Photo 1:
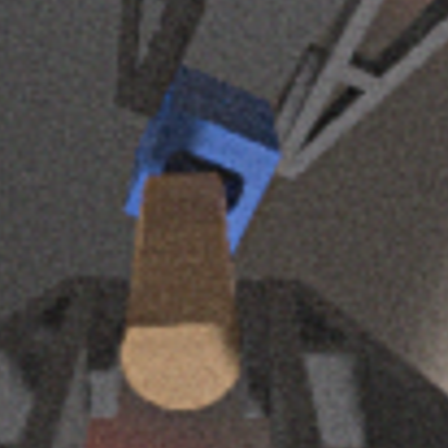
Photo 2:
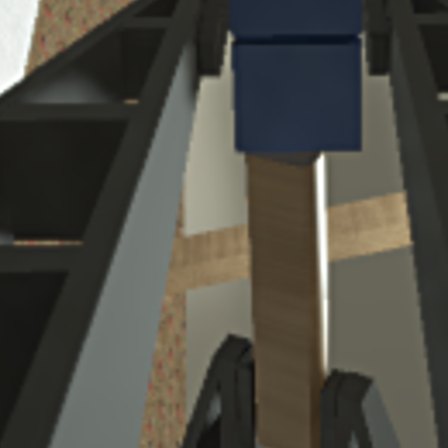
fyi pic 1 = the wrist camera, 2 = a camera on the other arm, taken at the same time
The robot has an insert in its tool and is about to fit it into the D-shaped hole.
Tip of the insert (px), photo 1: x=183, y=196
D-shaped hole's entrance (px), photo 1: x=202, y=182
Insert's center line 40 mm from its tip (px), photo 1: x=181, y=336
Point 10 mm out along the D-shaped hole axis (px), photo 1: x=202, y=209
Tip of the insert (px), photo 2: x=284, y=151
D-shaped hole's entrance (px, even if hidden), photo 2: x=299, y=122
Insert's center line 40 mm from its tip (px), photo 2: x=292, y=414
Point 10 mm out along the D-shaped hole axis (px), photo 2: x=300, y=193
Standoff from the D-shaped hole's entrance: 4.6 mm
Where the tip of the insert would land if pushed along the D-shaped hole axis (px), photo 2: x=283, y=118
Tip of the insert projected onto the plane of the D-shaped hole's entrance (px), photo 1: x=183, y=184
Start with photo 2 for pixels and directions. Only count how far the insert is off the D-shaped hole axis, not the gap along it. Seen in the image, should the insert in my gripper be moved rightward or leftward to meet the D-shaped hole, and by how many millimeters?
Rightward, 2.0 mm
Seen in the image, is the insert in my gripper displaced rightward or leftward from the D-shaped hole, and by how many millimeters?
Leftward, 2.0 mm
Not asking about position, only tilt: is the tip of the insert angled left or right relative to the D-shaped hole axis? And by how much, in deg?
0°
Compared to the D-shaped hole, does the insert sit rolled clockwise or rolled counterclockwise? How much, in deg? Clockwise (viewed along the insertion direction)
Counterclockwise, 25°
